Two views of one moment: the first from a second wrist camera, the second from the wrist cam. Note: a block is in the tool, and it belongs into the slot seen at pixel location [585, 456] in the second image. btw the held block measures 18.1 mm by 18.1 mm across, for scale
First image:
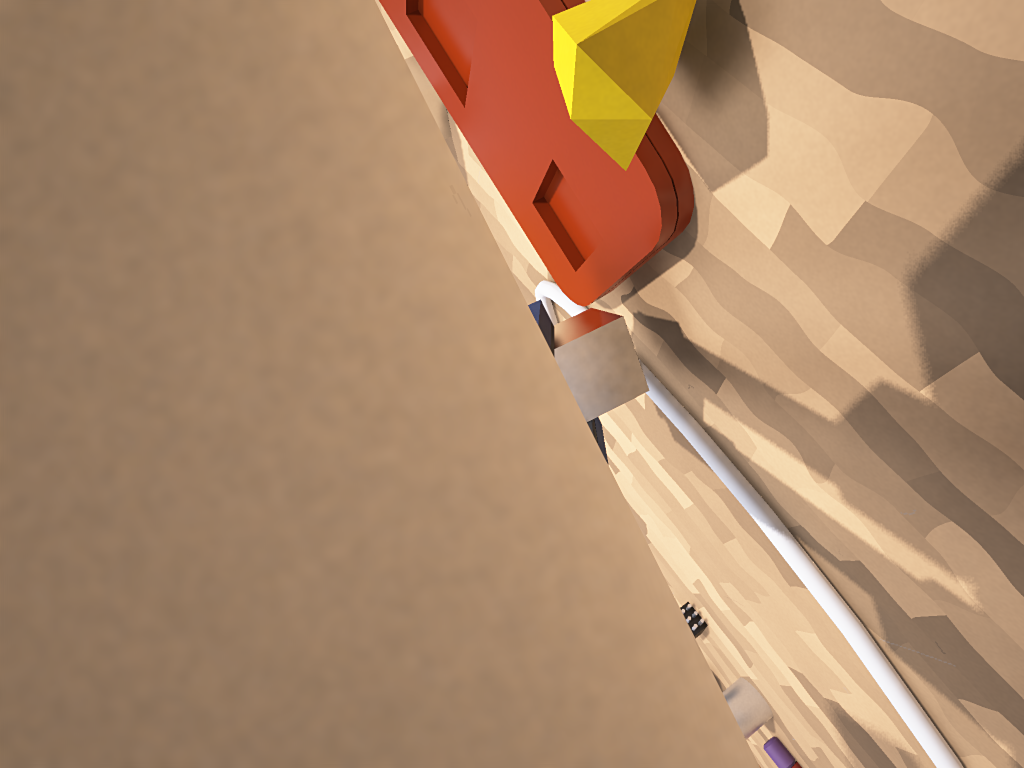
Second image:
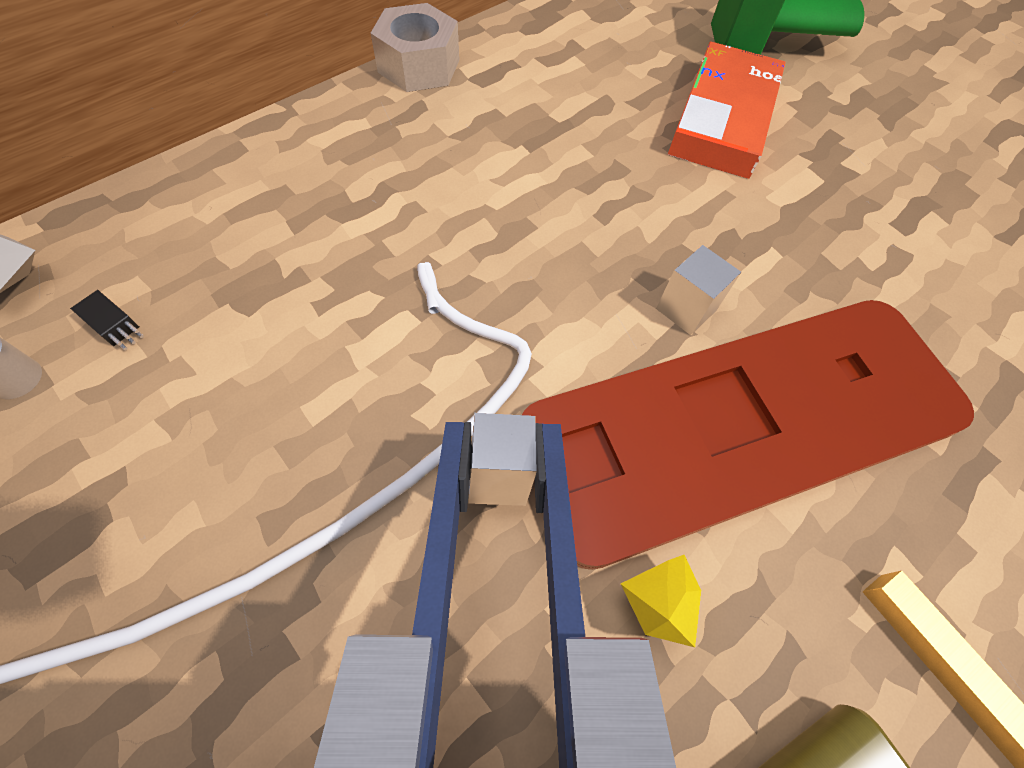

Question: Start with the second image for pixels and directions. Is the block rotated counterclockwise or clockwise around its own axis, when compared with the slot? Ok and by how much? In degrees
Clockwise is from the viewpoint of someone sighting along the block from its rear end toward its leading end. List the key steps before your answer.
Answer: Across its leading end, its midline runs from (469,477) to (525,479)
Matched to the slot, that would run from (470,486) to (523,470)
So it's rolled about 20° clockwise
Answer: 20 degrees clockwise

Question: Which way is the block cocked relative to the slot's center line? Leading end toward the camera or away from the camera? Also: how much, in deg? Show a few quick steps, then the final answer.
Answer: Leading end at (497,478)
20 mm back along its center line: (503,449)
If it were straight, that would be at (498,457)
The difference has a component of 9.3 px away from the camera
At about 3.24 px/mm, that's 9.3 / 3.24 = 2.9 mm
Its rear end leans asin(2.9 / 20) = 8° that way, so its leading end points toward the camera
Answer: 8 degrees toward

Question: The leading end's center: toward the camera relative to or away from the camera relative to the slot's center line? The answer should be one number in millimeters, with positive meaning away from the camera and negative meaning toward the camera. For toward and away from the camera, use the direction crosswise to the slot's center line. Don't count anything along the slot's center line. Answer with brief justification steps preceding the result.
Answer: The second image: leading end at (497,478), slot at (585,456)
The first image: leading end at (619,347), slot at (565,219)
Let g be the gap along the axis, d the offset away from the second image's camera, and s the offset to the right in the second image
s ≈ -26.2 mm
In the second image it looks -18.9 mm out along the axis: 0.38 g + 0.91 d + 0.17 s = -18.9
In the first image it looks 1.6 mm out along the axis: 0.9 g + 0.4 d - 0.17 s = 1.6
Solving: g = 4.8 mm, d = -17.9 mm
Answer: -17.9

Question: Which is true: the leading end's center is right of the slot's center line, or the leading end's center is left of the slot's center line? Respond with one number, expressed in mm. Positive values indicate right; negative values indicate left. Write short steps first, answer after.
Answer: Leading end at (497,478), slot at (585,456)
Gap along the axis ≈ 5.0 mm
Pushed straight in, it lands at (497,482)
Its miss has a component of 77.8 px left
Scale that way ≈ 2.97 px/mm
Offset = 77.8 / 2.97 = 26.2 mm
Answer: -26.2
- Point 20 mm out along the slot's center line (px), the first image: (492,259)
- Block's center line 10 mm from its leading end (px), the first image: (581,365)
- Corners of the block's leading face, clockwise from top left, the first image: (591,307), (623,315), (649,390), (615,373)
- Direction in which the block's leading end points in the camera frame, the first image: [0.89, -0.43, 0.12]
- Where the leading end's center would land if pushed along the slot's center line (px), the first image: (636,336)

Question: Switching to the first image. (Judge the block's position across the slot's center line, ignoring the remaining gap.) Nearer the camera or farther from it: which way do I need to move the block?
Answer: Farther from it.

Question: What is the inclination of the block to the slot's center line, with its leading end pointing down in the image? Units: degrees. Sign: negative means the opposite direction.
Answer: 5

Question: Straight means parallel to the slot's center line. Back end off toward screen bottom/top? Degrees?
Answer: Toward screen top, 5°
